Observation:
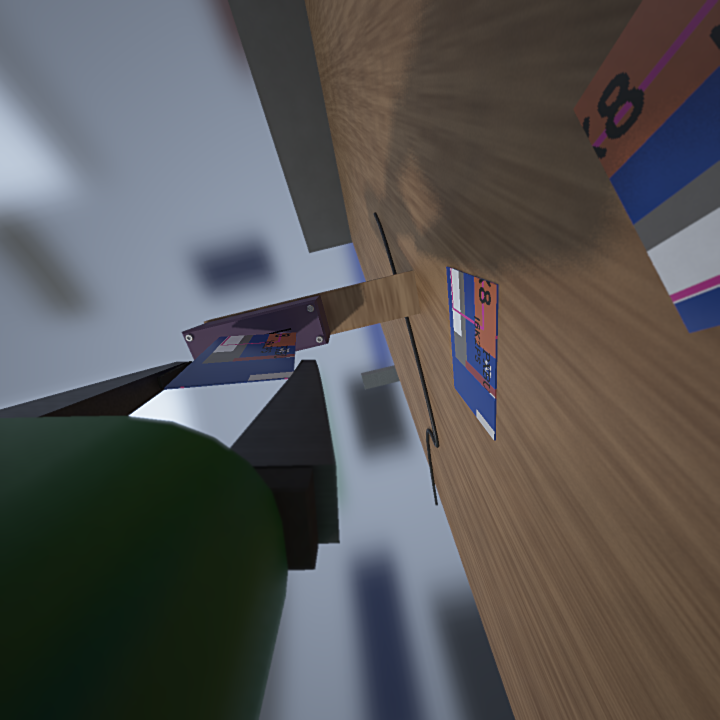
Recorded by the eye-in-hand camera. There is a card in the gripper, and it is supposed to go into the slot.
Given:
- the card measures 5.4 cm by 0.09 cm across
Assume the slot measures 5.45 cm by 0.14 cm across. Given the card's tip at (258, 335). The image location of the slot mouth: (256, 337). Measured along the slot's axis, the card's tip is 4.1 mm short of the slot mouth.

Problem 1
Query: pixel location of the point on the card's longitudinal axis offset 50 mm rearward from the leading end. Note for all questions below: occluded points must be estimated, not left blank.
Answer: (246, 357)
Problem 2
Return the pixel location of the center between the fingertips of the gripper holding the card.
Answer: (247, 364)
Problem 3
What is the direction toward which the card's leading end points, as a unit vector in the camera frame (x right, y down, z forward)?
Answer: [-0.20, -0.33, 0.92]
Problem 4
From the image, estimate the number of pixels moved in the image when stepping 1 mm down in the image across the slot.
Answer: 1.3
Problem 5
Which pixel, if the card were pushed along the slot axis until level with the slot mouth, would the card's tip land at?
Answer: (260, 333)
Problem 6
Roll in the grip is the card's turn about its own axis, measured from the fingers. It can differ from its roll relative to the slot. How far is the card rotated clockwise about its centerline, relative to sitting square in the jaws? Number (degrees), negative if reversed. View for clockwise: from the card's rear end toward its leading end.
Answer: 0
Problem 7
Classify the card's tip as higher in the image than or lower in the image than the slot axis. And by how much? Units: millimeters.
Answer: higher, 2.5 mm
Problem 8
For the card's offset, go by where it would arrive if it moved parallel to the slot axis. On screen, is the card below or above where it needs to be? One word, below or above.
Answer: above
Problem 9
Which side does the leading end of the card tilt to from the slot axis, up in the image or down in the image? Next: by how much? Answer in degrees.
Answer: up, 2°
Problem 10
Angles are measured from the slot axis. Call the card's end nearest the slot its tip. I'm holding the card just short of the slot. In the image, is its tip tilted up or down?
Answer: Up
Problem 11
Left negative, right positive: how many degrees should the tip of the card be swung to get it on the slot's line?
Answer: 8°
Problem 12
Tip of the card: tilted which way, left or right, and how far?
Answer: 8° to the left
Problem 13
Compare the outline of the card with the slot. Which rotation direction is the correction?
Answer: Counterclockwise
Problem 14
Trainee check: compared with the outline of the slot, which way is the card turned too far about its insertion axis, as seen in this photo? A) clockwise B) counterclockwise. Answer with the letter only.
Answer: A
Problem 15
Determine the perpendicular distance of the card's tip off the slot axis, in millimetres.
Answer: 4.2 mm
